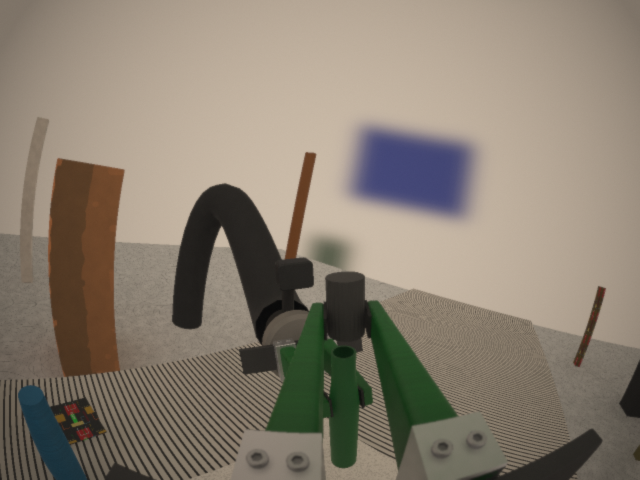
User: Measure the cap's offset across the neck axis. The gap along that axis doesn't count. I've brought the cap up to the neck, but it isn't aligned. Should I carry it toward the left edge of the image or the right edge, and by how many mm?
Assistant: The left edge, 1.5 mm

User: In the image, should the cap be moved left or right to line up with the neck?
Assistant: Left
